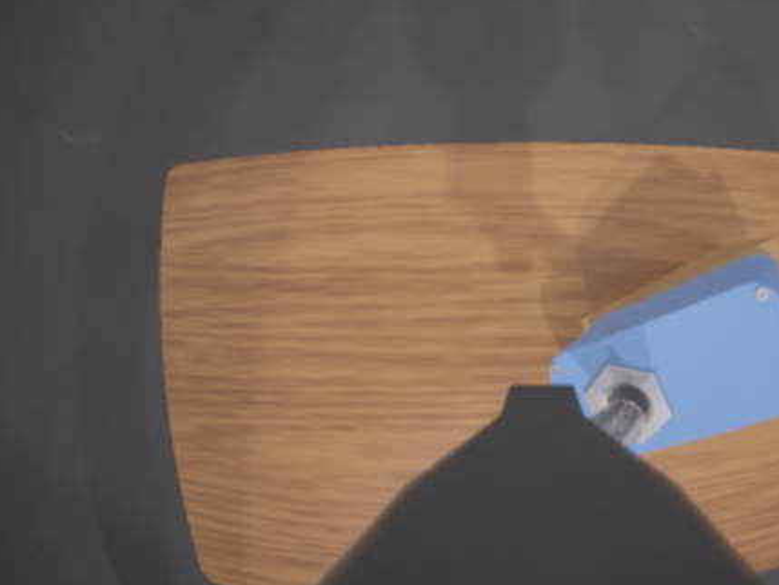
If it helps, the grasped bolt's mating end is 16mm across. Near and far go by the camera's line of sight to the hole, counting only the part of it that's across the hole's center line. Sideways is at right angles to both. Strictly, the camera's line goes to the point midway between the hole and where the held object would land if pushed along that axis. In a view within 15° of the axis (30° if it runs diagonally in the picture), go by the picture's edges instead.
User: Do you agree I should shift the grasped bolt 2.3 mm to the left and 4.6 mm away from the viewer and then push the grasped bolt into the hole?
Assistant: Not yet. Tilt the grasped bolt's tail end 7° to the right and 9° away from the viewer, pivoting on its tip. Then make that move, and slide it straight in.
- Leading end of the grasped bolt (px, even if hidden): (624, 420)
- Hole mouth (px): (625, 406)
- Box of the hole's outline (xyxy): [604, 386, 647, 425]
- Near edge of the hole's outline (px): (636, 390)
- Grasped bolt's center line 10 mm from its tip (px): (613, 428)
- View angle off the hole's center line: 34°
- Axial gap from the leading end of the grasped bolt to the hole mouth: 14.5 mm
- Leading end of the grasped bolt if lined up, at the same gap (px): (612, 425)
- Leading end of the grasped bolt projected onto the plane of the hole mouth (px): (636, 401)
